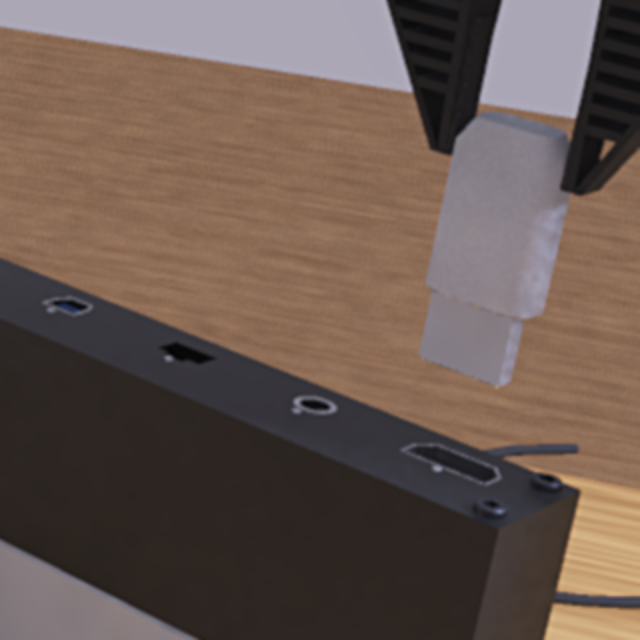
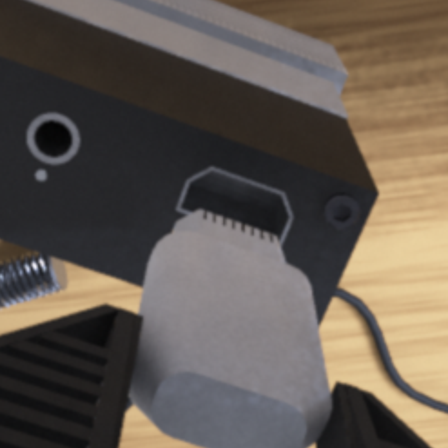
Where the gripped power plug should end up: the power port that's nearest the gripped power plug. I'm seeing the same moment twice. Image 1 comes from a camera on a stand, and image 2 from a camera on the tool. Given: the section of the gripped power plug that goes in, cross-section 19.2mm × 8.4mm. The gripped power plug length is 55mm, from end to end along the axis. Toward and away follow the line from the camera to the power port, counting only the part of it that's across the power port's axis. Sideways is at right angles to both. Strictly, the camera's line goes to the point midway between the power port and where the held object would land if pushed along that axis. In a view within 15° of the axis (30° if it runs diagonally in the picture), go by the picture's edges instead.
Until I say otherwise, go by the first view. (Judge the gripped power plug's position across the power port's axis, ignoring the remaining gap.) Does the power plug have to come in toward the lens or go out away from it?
in

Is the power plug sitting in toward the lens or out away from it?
out

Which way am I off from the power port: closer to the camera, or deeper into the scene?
Deeper into the scene.

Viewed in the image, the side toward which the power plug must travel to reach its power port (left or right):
Right

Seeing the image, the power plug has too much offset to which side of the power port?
The left
